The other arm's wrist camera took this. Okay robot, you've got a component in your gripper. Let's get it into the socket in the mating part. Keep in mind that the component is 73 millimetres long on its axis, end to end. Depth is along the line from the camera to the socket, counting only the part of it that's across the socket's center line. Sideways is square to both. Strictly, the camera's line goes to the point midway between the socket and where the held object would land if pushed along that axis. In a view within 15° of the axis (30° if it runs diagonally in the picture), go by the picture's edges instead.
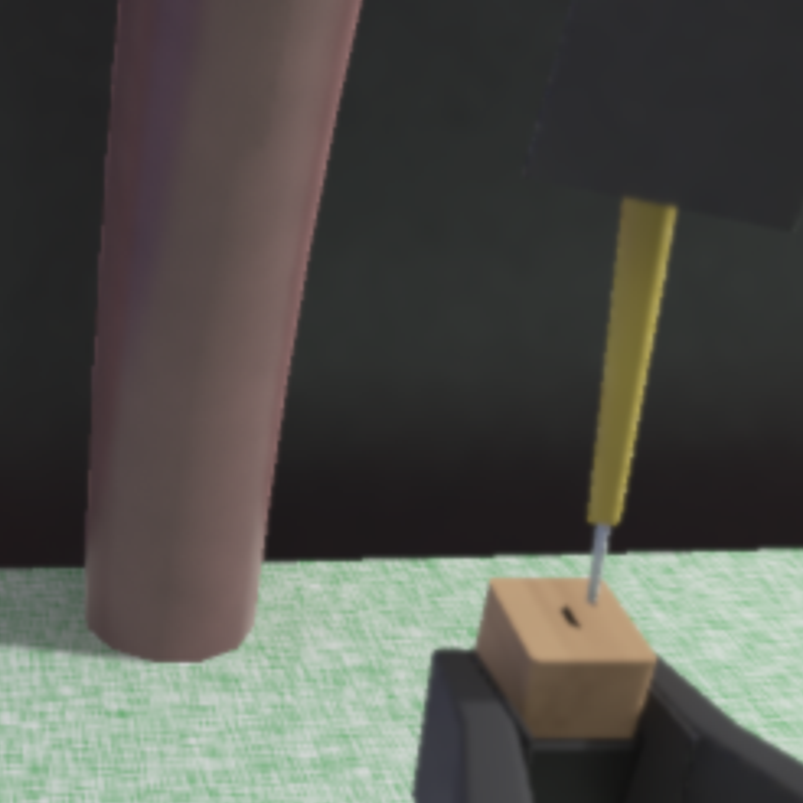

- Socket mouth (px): (569, 617)
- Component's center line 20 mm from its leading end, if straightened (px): (635, 438)
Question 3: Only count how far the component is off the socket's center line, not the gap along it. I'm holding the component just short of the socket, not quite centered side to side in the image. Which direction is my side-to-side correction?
Leftward.
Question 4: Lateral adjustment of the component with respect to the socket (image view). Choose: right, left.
Left
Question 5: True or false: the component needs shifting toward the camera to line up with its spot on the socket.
False
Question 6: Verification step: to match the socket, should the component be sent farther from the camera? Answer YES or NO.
YES
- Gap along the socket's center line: 9 mm
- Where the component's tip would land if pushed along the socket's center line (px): (576, 656)
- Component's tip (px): (592, 595)
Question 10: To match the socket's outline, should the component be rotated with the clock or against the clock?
against
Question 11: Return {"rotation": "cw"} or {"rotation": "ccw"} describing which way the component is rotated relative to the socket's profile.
{"rotation": "cw"}
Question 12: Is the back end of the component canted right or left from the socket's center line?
Left
